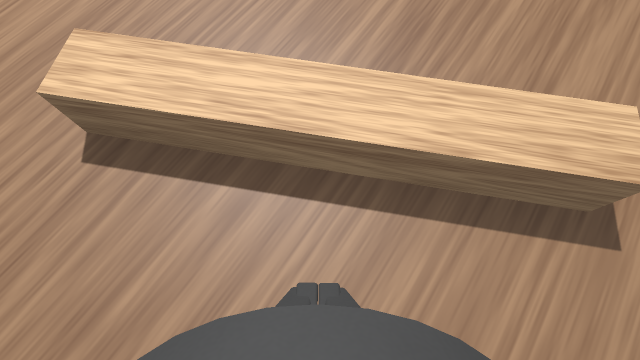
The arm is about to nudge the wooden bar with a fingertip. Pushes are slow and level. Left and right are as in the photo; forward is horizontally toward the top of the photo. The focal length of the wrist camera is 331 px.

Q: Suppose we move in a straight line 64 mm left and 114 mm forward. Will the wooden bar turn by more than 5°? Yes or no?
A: Yes

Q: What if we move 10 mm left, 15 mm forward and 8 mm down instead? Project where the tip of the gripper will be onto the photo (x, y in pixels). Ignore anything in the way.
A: [290, 258]
